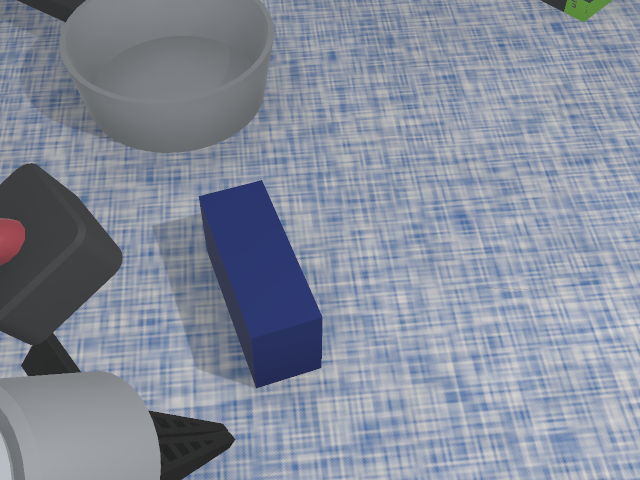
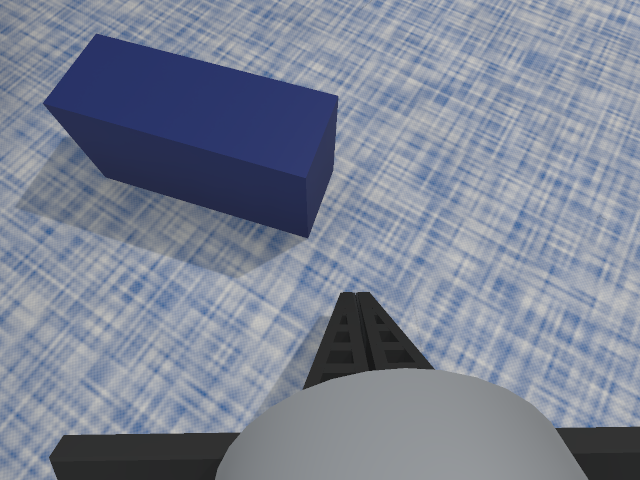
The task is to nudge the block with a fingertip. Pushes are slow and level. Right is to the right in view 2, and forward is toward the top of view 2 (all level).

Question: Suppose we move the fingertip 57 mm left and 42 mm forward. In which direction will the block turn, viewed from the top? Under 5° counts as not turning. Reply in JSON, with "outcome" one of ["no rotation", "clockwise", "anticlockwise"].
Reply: {"outcome": "no rotation"}
